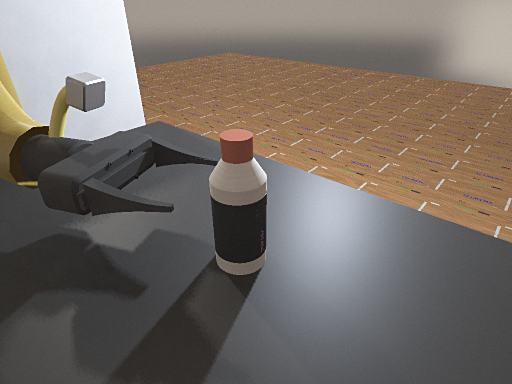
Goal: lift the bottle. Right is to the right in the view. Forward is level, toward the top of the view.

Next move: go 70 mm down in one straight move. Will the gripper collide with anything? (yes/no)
yes
